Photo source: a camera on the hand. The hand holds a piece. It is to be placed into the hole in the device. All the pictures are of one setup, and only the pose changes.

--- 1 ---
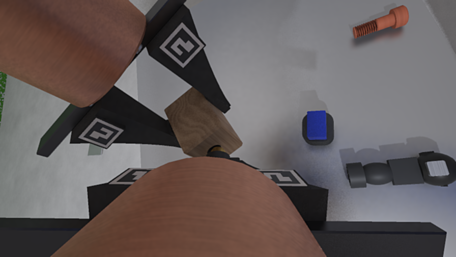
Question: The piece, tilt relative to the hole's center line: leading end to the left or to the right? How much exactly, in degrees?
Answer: 26 degrees right
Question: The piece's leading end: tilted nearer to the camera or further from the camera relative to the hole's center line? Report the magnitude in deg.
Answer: 10 degrees further
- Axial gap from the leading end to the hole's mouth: 3.3 mm

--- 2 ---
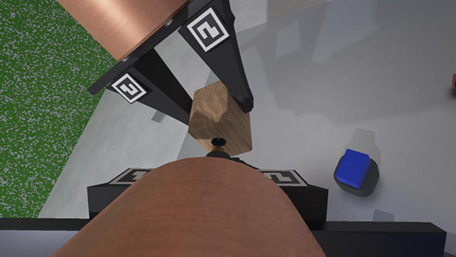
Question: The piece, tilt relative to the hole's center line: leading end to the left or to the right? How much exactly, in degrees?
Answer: 0 degrees
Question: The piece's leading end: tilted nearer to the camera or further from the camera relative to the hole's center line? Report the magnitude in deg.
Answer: 0 degrees
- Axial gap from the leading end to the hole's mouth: 6.5 mm

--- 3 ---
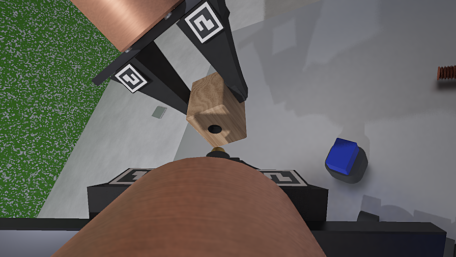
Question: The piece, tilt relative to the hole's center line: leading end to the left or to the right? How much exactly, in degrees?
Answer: 0 degrees
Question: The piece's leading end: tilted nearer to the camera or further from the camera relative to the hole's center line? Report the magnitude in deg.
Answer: 0 degrees
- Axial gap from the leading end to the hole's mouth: 19.2 mm

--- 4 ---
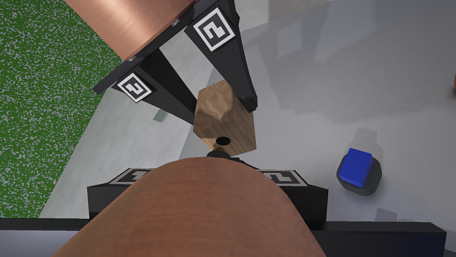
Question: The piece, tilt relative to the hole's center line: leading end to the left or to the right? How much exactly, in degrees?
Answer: 3 degrees right
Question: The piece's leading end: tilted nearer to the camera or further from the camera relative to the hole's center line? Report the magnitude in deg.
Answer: 3 degrees further
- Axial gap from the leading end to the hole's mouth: 7.6 mm

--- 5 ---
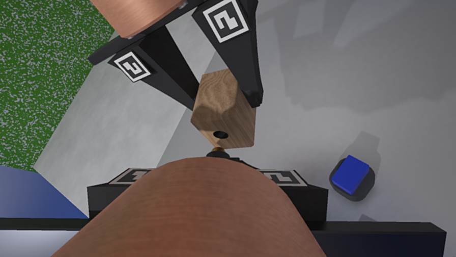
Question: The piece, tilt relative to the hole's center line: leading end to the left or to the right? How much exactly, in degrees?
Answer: 5 degrees left
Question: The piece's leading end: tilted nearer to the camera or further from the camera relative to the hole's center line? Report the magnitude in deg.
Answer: 10 degrees further
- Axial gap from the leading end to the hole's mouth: 8.4 mm

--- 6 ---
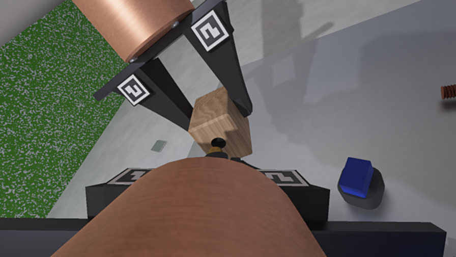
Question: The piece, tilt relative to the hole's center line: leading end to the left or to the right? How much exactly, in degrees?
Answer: 9 degrees left
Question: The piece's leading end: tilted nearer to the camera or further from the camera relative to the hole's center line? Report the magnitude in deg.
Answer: 16 degrees nearer
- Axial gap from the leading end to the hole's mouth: 6.5 mm
